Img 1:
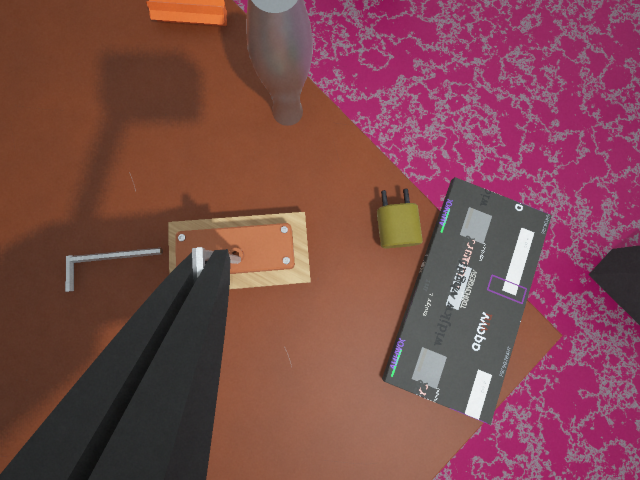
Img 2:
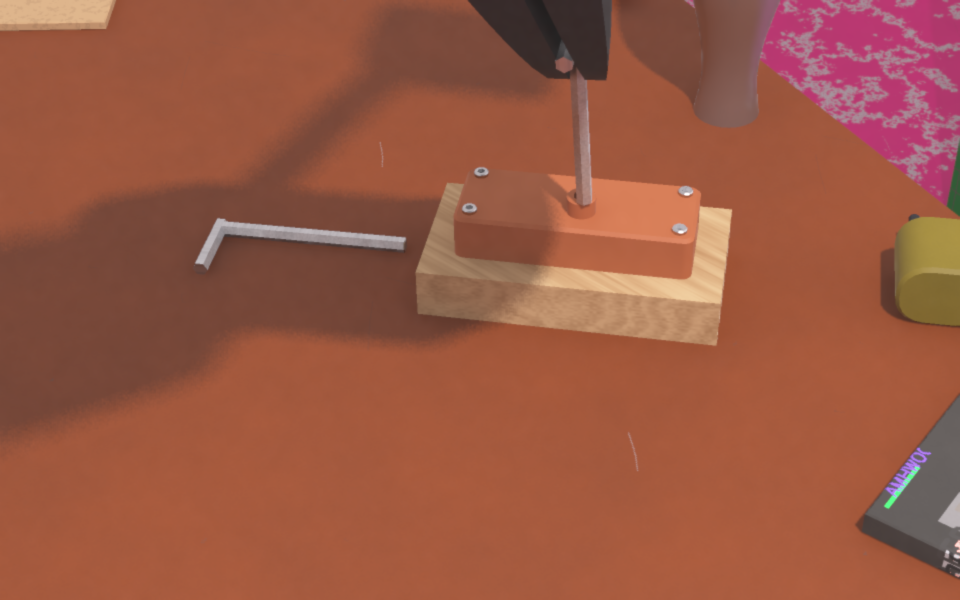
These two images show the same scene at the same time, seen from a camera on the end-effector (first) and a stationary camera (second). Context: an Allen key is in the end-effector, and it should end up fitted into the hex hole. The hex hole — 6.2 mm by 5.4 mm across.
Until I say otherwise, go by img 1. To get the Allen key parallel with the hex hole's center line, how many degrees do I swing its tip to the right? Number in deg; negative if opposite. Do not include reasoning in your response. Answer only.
-2.9
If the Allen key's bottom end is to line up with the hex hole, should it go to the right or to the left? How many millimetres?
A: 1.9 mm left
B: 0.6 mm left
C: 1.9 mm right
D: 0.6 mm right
A
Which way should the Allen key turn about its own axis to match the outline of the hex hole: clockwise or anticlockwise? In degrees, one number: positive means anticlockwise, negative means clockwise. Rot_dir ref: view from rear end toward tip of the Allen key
0.0
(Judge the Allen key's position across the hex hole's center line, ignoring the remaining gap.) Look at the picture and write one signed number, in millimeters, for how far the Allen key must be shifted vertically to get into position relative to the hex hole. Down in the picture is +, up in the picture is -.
-3.6 mm
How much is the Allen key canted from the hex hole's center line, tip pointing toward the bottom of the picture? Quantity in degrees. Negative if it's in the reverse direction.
-2.8
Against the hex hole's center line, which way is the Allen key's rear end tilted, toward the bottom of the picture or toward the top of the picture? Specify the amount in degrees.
2.8° down
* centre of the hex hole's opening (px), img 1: (235, 254)
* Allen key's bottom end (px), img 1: (237, 259)
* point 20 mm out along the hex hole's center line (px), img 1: (228, 251)
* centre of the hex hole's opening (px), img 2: (581, 195)
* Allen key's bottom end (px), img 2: (584, 201)
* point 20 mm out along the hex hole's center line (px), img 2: (582, 148)
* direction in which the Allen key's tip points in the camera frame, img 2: [0.08, 0.75, 0.65]
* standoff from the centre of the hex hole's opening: 0.3 mm
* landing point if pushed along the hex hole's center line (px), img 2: (584, 202)
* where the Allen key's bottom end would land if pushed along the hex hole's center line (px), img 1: (237, 259)
